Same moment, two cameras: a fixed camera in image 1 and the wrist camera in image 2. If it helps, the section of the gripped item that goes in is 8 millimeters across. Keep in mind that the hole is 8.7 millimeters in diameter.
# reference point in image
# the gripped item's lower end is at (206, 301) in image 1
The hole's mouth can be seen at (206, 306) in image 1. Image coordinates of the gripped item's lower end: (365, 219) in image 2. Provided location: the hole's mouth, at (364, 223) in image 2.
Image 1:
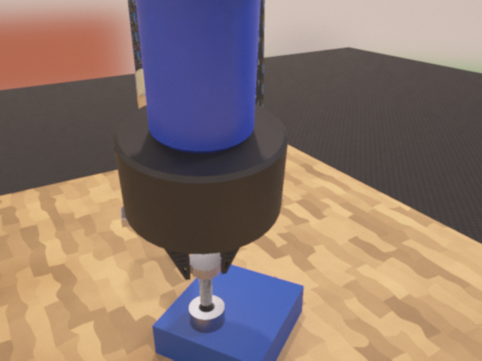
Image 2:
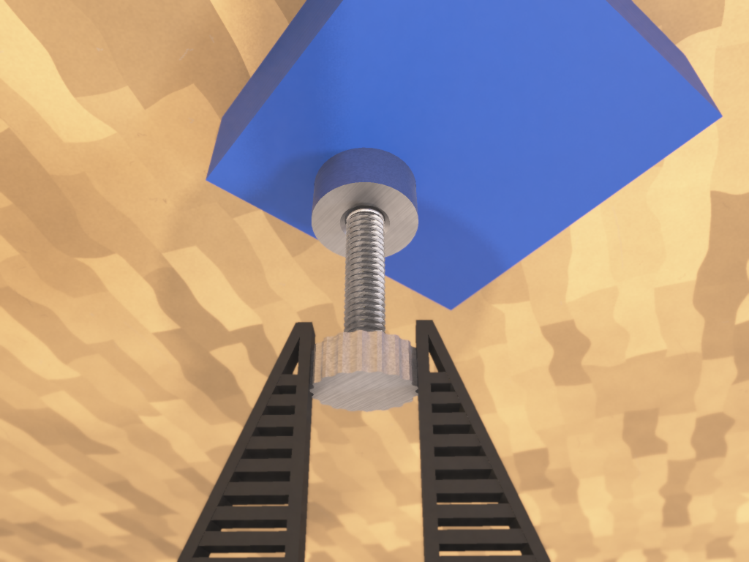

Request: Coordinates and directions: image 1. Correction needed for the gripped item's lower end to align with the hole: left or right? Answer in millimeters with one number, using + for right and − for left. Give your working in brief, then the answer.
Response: Leading end at (206, 301), hole at (206, 306)
Gap along the axis ≈ 1.9 mm
Pushed straight in, it lands at (206, 303)
Its miss has a component of 0.3 px left
Scale that way ≈ 1.57 px/mm
Offset = 0.3 / 1.57 = 0.2 mm
Answer: 0.2
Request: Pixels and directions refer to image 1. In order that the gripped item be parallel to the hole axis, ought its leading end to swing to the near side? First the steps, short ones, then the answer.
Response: Leading end at (206, 301)
30 mm back along its center line: (205, 268)
If it were straight, that would be at (204, 262)
The difference has a component of 5.1 px to the near side
At about 1.0 px/mm, that's 5.1 / 1.0 = 5.1 mm
Its rear end leans asin(5.1 / 30) = 10° that way, so its leading end points to the far side
Answer: Yes
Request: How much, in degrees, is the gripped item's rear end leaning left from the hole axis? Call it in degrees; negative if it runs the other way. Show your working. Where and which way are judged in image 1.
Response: Leading end at (206, 301)
30 mm back along its center line: (205, 268)
If it were straight, that would be at (204, 262)
The difference has a component of 0.9 px right
At about 1.66 px/mm, that's 0.9 / 1.66 = 0.5 mm
Its rear end leans asin(0.5 / 30) = 1° that way, so its leading end points left
Answer: -1
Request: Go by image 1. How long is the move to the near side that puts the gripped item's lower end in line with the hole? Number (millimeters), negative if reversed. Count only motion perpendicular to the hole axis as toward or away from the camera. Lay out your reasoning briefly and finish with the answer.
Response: Image 1: leading end at (206, 301), hole at (206, 306)
Image 2: leading end at (365, 219), hole at (364, 223)
Let g be the gap along the axis, d the offset away from image 1's camera, and s the offset to the right in image 1
s ≈ -0.2 mm
In image 1 it looks 3.3 mm out along the axis: 0.75 g + 0.66 d = 3.3
In image 2 it looks -0.8 mm out along the axis: 0.69 g - 0.72 d + 0.07 s = -0.8
Solving: g = 1.9 mm, d = 2.9 mm
Answer: 2.9
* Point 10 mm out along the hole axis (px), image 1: (206, 294)
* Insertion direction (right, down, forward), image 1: [0.01, 0.90, 0.44]
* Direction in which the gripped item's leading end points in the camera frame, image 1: [-0.03, 0.81, 0.58]
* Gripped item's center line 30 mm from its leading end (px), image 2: (364, 351)
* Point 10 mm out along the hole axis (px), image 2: (364, 257)
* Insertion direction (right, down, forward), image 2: [0.00, -0.75, 0.66]
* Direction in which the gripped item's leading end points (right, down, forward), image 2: [0.00, -0.85, 0.52]
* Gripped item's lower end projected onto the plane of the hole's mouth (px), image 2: (365, 213)
